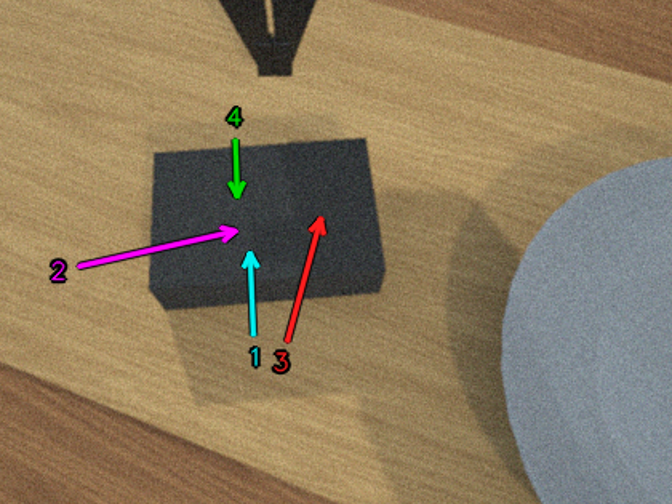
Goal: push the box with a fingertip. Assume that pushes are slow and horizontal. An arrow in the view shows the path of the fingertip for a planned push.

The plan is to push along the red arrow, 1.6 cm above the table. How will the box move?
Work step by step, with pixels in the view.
The push goes from (287, 340) to (320, 219).
In the view, it goes mostly up.
The center of mass is at (266, 223). Projected to the push's height, it's at (265, 217).
The push's line passes right of the center of mass.
Pushing up, right of the center of mass, turns it counterclockwise.
Answer: It slides, and turns counterclockwise by about 25° (seen from above).
